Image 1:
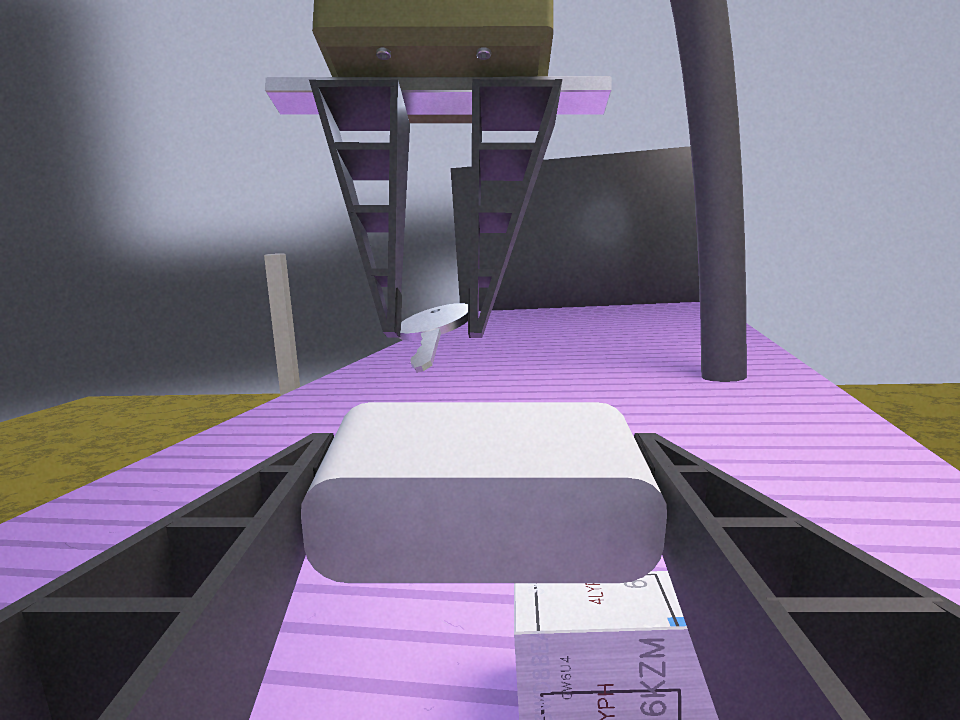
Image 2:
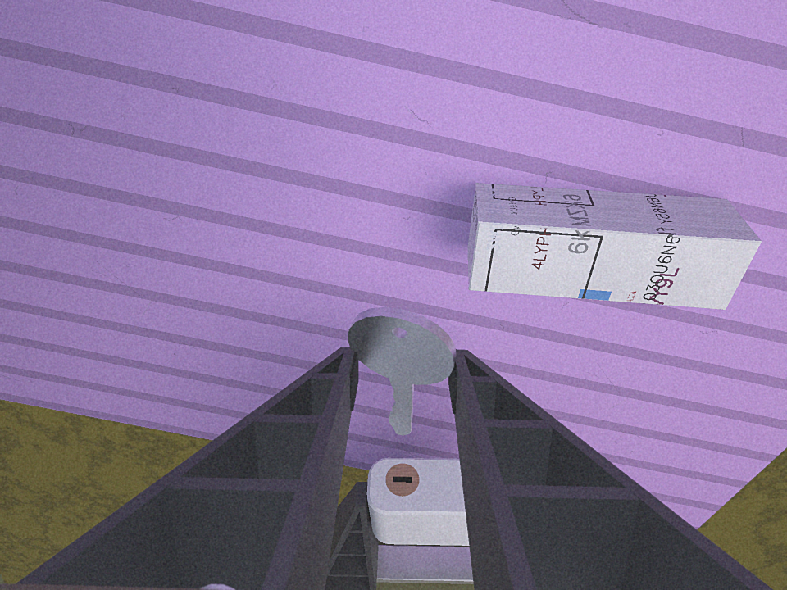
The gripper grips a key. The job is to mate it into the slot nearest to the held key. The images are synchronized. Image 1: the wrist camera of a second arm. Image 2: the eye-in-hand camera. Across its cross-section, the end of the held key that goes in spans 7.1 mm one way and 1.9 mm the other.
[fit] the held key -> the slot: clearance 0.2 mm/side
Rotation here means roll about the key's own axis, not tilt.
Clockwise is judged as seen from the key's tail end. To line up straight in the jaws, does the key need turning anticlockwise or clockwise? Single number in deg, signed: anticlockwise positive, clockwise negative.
15.4
